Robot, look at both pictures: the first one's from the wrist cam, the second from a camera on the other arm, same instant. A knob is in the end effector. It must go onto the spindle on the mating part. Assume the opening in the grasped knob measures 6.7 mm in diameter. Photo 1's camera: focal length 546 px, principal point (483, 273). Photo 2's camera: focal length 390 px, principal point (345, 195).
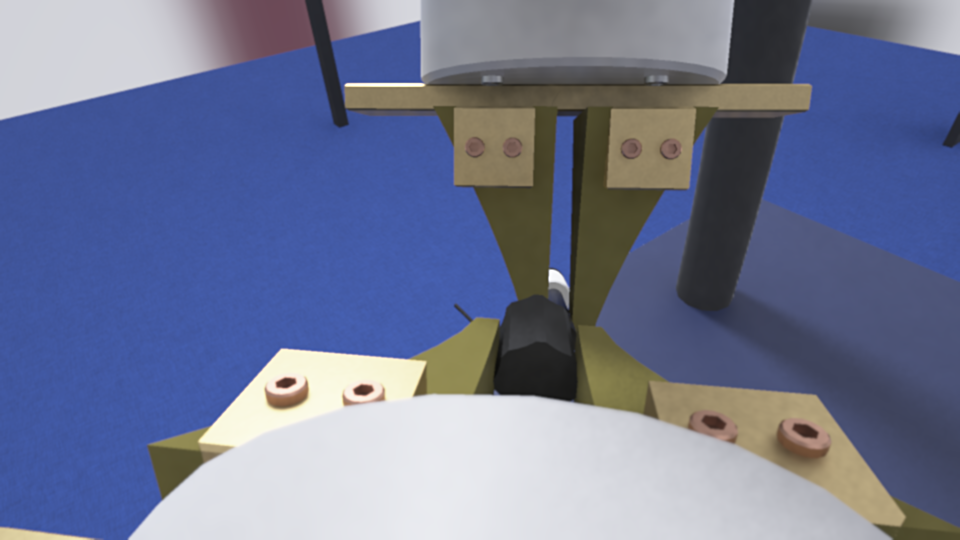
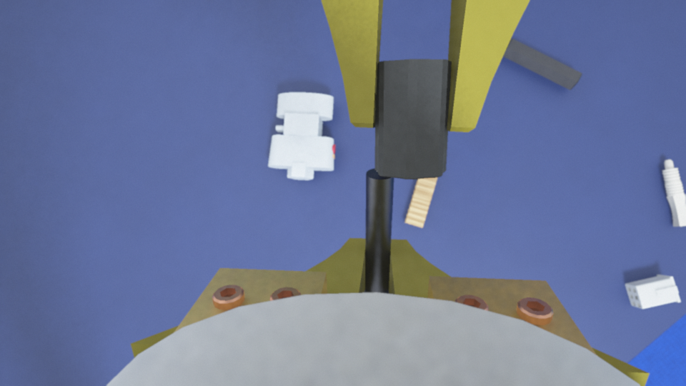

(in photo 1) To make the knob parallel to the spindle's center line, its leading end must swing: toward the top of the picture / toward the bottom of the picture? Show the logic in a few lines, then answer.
Leading end at (534, 327)
20 mm back along its center line: (536, 374)
If it were straight, that would be at (535, 349)
The difference has a component of 25.2 px toward the bottom of the picture
At about 5.49 px/mm, that's 25.2 / 5.49 = 4.6 mm
Its back end leans asin(4.6 / 20) = 13° that way, so its leading end points toward the top of the picture
=> Down
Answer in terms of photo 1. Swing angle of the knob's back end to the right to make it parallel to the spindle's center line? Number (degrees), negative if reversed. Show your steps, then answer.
Leading end at (534, 327)
20 mm back along its center line: (536, 374)
If it were straight, that would be at (535, 349)
The difference has a component of 1.7 px to the right
At about 5.64 px/mm, that's 1.7 / 5.64 = 0.3 mm
Its back end leans asin(0.3 / 20) = 1° that way, so its leading end points to the left
=> -1
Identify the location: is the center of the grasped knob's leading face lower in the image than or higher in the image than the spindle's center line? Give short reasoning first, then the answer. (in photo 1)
Leading end at (534, 327), spindle at (563, 340)
Gap along the axis ≈ 1.8 mm
Pushed straight on, it lands at (534, 325)
Its miss has a component of 14.1 px toward the top of the picture
Scale that way ≈ 4.54 px/mm
Offset = 14.1 / 4.54 = 3.1 mm
=> Higher
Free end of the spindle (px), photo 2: (380, 173)
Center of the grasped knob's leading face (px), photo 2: (409, 172)
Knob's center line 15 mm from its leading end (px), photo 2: (411, 100)
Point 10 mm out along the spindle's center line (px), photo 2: (381, 130)
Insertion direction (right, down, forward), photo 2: [0.02, 0.88, 0.47]
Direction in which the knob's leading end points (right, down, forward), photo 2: [0.01, 0.97, 0.25]
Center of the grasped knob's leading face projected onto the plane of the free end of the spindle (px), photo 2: (409, 179)
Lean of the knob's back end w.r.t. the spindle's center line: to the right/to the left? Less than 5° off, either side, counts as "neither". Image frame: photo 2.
neither
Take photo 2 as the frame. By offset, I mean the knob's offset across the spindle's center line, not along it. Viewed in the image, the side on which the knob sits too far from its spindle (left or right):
Right
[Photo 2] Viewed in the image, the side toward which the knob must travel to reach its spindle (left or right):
Left
